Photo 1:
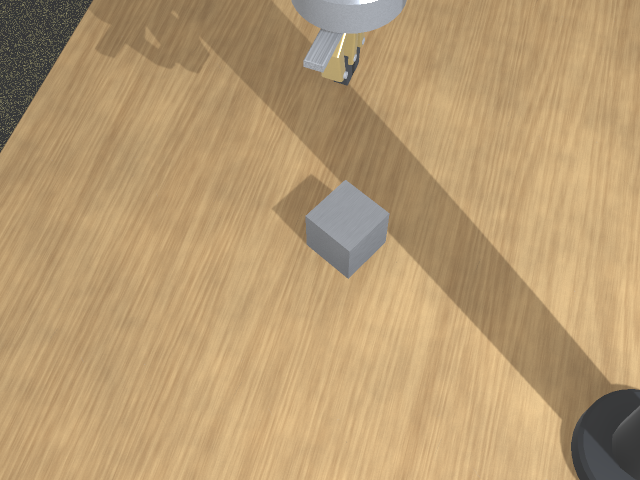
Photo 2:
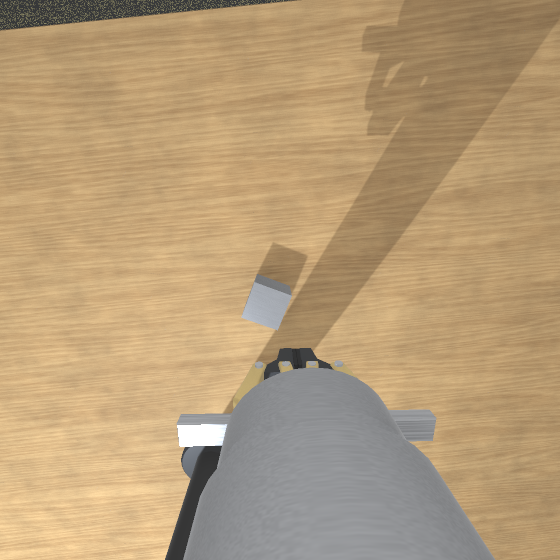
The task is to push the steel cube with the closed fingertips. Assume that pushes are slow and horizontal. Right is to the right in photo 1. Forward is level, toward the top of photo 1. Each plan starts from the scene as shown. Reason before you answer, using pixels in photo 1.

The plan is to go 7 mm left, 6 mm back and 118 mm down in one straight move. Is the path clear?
Path of the gripper's tip: (346, 72) to (333, 181)
Height above the table: 180 mm to 62 mm
Nothing is in the way.
Answer: Yes.

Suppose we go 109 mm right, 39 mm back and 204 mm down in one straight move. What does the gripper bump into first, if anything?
Path of the gripper's tip: (346, 72) to (470, 269)
Height above the table: 180 mm to -23 mm
After 207 mm, a finger hits the table at (454, 248).
Answer: The table

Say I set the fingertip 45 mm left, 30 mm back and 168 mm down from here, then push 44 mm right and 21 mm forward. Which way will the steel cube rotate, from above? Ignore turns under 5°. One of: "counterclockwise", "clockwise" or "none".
Center of mass: (346, 229)
Path: (287, 240) to (341, 218)
Looking along the push, its line passes 17 mm left of the center of mass.
Pushing on the left turns it clockwise.
Answer: clockwise

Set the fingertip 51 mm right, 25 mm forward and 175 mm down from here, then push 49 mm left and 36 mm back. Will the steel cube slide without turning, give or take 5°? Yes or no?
Center of mass: (346, 229)
Path: (400, 188) to (343, 224)
Looking along the push, its line passes 13 mm right of the center of mass.
Pushing on the right turns it counterclockwise.
Answer: No

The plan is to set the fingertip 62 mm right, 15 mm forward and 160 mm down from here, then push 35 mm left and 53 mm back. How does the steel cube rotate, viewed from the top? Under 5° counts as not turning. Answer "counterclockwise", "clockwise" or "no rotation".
Center of mass: (346, 229)
Path: (415, 188) to (376, 244)
Looking along the push, its line passes 26 mm left of the center of mass.
Pushing on the left turns it clockwise.
Answer: clockwise
